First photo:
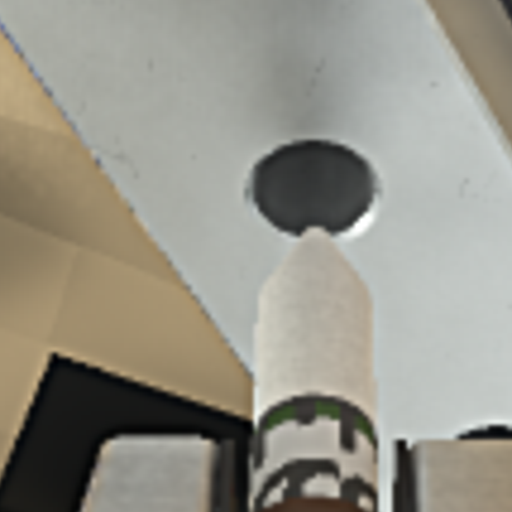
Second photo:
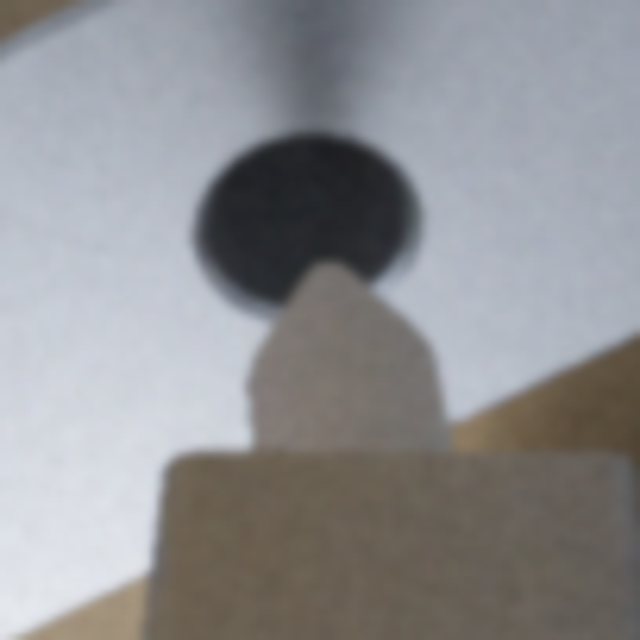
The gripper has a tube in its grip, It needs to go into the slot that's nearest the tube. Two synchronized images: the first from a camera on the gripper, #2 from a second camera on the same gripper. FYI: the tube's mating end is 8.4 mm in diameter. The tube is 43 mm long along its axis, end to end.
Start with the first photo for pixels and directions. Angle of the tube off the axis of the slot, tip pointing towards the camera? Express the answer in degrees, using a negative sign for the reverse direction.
0
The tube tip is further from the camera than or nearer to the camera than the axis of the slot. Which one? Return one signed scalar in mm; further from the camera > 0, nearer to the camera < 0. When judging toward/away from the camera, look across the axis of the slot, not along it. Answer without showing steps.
0.6
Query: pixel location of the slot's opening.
[313, 194]
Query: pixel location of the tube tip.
[315, 237]
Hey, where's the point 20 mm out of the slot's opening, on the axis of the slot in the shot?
[311, 377]
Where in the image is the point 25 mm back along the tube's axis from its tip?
[314, 486]
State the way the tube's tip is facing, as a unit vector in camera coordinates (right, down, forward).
[0.00, -0.51, 0.86]
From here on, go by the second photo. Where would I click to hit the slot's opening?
[308, 229]
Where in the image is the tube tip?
[328, 281]
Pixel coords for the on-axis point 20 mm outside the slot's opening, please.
[345, 505]
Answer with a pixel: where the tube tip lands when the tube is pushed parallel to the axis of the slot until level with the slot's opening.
[320, 225]
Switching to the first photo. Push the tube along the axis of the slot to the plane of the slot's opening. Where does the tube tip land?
[315, 200]
